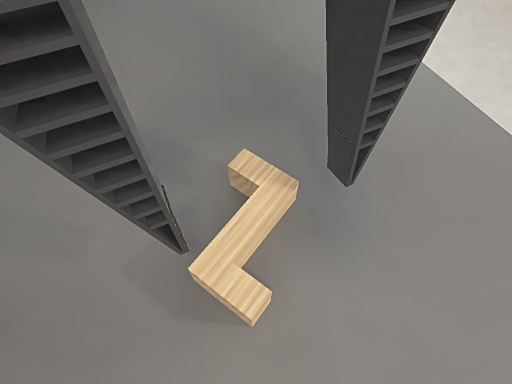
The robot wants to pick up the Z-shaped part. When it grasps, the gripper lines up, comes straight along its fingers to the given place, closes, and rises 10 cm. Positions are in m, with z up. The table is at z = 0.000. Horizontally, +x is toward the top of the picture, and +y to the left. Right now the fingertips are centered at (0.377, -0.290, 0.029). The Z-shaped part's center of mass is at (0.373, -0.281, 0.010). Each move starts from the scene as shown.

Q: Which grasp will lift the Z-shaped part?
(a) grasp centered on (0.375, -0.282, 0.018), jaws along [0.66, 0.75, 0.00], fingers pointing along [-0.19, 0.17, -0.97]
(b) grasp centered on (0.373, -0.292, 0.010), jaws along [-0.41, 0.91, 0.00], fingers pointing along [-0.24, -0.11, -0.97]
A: (a)

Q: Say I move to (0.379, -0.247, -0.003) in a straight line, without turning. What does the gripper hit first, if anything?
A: The Z-shaped part

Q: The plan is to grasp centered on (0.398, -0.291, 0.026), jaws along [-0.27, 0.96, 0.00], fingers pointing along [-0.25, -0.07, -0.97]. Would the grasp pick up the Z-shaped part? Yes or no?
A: No

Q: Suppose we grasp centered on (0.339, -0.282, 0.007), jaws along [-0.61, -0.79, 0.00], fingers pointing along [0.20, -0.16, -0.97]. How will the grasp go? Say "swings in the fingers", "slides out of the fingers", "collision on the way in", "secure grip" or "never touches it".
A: secure grip

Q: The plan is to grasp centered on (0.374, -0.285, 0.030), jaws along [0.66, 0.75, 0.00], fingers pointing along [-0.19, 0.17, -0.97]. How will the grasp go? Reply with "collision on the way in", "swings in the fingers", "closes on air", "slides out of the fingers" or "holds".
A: closes on air

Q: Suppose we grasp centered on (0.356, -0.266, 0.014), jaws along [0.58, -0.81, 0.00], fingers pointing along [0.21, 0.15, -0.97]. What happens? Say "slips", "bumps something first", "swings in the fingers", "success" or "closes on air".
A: bumps something first

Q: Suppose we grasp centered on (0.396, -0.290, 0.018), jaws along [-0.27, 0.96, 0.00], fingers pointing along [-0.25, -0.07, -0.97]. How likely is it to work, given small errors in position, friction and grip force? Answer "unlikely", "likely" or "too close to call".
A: too close to call

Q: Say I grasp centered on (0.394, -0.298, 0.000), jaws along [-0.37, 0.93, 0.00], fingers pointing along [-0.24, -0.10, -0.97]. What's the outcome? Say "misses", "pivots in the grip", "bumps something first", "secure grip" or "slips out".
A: bumps something first

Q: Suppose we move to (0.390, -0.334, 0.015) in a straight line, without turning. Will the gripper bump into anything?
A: Yes.
